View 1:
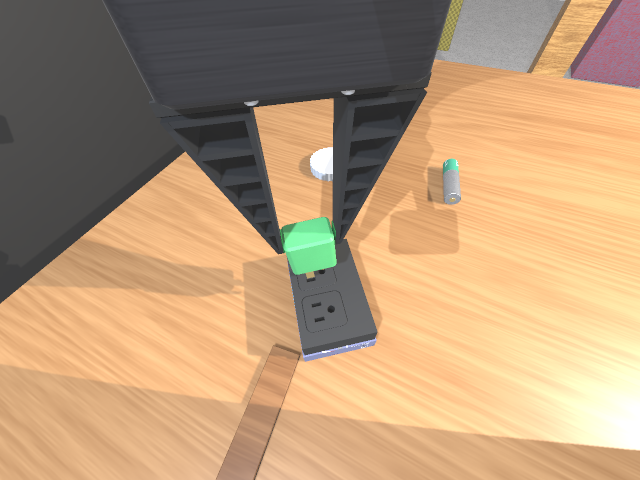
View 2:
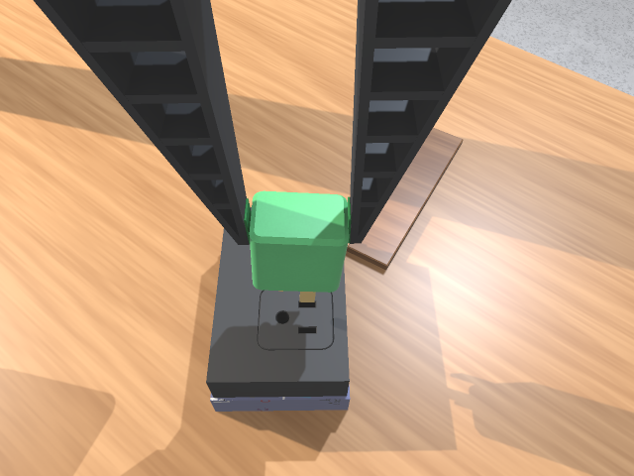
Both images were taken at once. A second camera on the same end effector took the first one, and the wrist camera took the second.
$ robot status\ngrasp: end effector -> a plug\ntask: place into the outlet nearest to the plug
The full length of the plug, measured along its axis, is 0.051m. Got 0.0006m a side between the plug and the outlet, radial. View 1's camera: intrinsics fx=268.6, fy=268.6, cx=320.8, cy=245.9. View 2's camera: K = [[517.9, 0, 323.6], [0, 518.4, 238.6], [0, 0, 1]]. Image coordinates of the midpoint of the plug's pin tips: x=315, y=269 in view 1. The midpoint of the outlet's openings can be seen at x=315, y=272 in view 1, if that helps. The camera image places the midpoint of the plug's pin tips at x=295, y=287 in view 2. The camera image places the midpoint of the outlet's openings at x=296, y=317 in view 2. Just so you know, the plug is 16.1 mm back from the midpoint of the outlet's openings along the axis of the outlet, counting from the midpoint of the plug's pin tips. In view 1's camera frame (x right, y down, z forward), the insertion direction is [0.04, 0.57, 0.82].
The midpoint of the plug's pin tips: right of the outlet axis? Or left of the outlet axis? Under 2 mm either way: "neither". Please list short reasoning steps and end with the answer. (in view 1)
Bottom at x=315, y=269, outlet at x=315, y=272
Gap along the axis ≈ 16.1 mm
Pushed straight in, it lands at x=316, y=278
Its miss has a component of 0.7 px right
Scale that way ≈ 1.13 px/mm
Offset = 0.7 / 1.13 = 0.6 mm
Answer: neither
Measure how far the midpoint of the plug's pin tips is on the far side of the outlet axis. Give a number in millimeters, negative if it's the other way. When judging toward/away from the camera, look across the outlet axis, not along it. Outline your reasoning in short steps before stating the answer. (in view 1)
View 1: bottom at x=315, y=269, outlet at x=315, y=272
View 2: bottom at x=295, y=287, outlet at x=296, y=317
Let g be the gap along the axis, d the offset away from view 1's camera, and s the offset to the right in view 1
s ≈ 0.6 mm
In view 1 it looks 2.6 mm out along the axis: 0.49 g + 0.87 d = 2.6
In view 2 it looks 12.5 mm out along the axis: 0.44 g - 0.89 d + 0.14 s = 12.5
Solving: g = 16.0 mm, d = -6.0 mm
Answer: -6.0
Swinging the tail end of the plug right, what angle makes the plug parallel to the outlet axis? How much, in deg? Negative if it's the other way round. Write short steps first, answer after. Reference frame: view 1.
Bottom at x=315, y=269
50 mm back along its center line: x=306, y=233
If it were straight, that would be at x=311, y=232
The difference has a component of 4.4 px left
At about 1.47 px/mm, that's 4.4 / 1.47 = 3.0 mm
Its tail end leans asin(3.0 / 50) = 3° that way, so its bottom points right
Answer: 3
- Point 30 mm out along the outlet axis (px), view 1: x=313, y=254
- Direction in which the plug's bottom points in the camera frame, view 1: [0.10, 0.56, 0.83]
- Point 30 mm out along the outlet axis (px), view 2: x=294, y=283
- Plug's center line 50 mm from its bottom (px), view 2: x=299, y=217
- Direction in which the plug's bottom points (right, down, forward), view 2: [-0.08, 0.57, 0.82]
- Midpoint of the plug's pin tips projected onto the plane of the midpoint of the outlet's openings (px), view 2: x=296, y=305
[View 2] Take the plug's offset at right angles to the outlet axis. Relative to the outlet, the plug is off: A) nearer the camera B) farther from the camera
B
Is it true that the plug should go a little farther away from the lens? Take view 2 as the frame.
No
